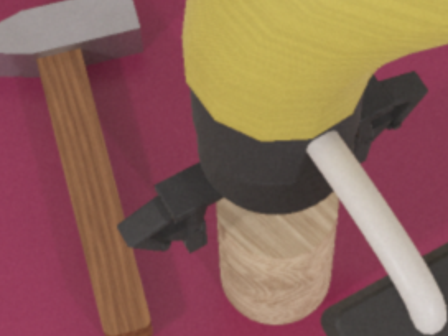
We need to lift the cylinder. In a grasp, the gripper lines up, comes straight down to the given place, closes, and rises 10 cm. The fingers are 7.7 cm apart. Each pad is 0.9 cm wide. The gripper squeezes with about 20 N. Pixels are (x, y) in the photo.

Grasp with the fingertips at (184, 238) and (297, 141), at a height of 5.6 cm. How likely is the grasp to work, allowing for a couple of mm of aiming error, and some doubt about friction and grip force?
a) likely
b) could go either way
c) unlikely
c
